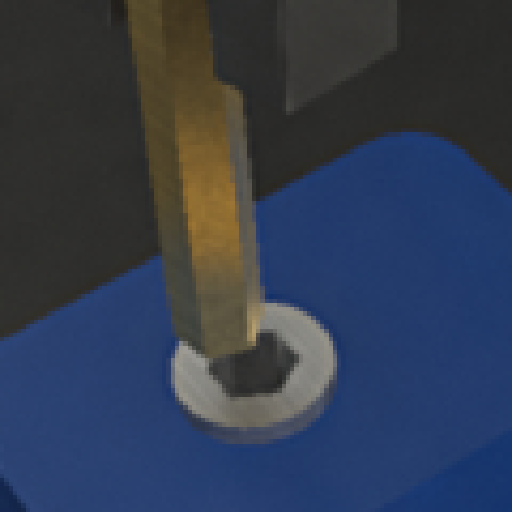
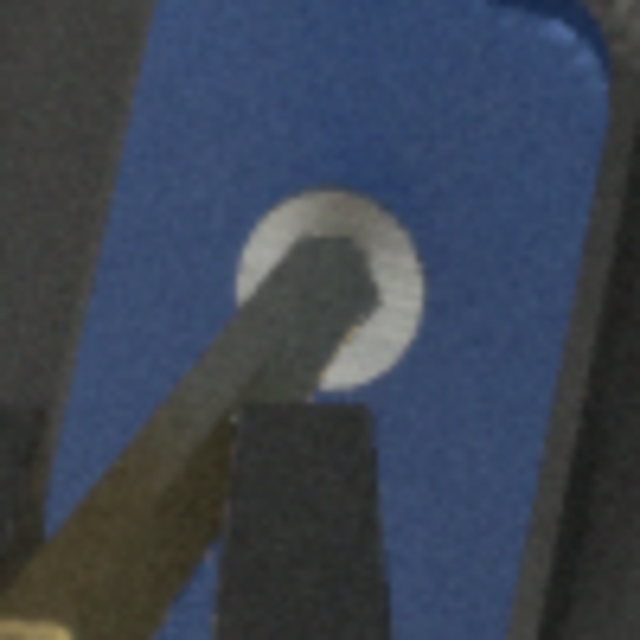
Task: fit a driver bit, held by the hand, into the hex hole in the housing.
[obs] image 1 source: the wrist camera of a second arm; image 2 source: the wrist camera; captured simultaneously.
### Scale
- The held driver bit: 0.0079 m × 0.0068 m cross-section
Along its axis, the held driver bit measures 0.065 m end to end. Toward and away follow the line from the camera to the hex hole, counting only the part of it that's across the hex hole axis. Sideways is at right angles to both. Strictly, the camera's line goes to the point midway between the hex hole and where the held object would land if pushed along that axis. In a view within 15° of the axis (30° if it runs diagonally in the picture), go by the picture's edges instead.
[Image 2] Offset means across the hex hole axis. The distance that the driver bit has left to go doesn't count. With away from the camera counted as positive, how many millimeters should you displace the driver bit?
2.5 mm
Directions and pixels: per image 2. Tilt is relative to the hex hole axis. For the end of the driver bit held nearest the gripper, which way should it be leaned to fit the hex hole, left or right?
right
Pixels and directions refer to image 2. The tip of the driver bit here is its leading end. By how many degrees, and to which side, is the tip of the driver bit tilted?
5° to the right
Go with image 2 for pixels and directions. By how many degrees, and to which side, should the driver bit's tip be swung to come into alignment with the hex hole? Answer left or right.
5 degrees, left
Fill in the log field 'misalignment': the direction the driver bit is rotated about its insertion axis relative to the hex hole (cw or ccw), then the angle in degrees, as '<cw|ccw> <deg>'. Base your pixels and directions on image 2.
ccw 11
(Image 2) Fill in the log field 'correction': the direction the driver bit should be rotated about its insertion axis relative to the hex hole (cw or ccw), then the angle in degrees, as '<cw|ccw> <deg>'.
cw 11
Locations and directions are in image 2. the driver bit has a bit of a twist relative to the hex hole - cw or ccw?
ccw
